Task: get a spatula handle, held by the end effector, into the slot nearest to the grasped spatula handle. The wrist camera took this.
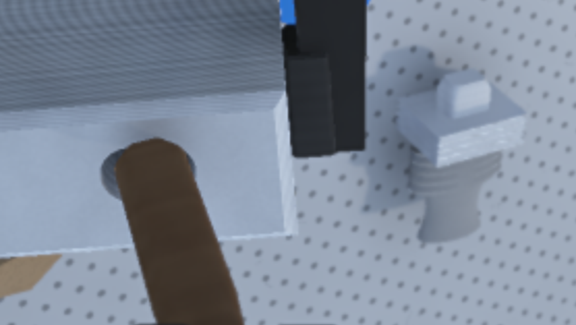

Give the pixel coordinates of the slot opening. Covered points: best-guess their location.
[148, 173]
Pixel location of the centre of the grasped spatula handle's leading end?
[145, 150]
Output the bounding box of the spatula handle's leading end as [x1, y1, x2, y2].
[124, 137, 167, 163]
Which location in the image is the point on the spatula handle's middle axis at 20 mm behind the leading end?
[170, 227]
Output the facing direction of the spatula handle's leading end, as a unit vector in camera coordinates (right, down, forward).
[-0.21, -0.27, 0.94]
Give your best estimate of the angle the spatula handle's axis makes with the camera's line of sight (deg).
28
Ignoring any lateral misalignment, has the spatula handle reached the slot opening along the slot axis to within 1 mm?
Yes
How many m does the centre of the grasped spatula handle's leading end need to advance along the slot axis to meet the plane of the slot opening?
0.001 m
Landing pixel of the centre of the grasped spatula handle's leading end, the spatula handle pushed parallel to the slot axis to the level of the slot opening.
[146, 147]
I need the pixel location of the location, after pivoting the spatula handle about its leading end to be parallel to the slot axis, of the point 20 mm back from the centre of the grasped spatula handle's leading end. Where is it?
[137, 239]
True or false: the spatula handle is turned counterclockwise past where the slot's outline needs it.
True
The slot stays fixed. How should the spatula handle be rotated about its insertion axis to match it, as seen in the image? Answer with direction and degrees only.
clockwise 4 degrees
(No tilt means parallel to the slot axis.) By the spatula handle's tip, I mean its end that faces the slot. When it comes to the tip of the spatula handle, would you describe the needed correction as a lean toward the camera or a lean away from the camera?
Toward
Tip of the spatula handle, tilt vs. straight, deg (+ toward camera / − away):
-5°
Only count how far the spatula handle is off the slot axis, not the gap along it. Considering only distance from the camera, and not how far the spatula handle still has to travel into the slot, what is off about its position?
It is too close to the camera
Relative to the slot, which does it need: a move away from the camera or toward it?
away
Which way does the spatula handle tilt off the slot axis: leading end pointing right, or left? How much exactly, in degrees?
11° left
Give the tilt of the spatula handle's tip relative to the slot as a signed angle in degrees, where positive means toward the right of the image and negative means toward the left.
-11°
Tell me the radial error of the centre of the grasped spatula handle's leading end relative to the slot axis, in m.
0.004
